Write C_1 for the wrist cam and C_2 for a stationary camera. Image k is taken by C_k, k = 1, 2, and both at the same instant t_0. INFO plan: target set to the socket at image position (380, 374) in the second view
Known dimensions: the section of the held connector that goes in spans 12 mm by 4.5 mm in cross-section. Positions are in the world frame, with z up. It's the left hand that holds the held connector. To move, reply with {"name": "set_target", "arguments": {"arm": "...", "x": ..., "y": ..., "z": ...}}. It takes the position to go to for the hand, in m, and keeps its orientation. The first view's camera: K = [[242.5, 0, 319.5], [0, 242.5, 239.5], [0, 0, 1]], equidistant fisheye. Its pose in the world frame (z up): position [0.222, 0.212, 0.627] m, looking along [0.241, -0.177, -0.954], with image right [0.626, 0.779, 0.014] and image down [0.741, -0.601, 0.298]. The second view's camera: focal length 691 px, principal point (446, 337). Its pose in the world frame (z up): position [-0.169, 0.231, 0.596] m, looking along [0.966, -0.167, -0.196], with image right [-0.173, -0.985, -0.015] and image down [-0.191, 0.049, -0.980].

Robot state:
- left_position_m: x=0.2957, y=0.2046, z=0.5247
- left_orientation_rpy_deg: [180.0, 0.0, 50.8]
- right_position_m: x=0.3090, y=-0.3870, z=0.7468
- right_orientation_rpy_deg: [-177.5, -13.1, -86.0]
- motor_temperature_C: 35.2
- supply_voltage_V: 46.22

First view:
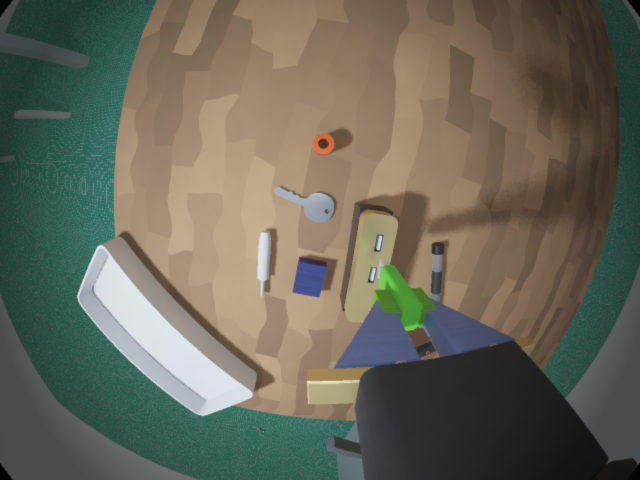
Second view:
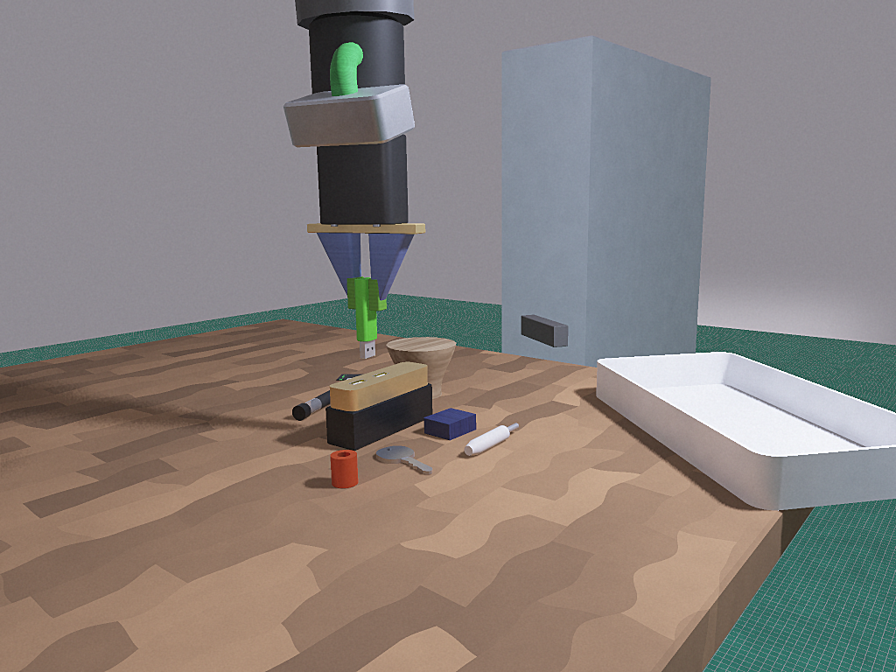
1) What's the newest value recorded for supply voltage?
46.22 V

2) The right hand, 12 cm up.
{"name": "set_target", "arguments": {"arm": "right", "x": 0.3090, "y": -0.3870, "z": 0.8668}}
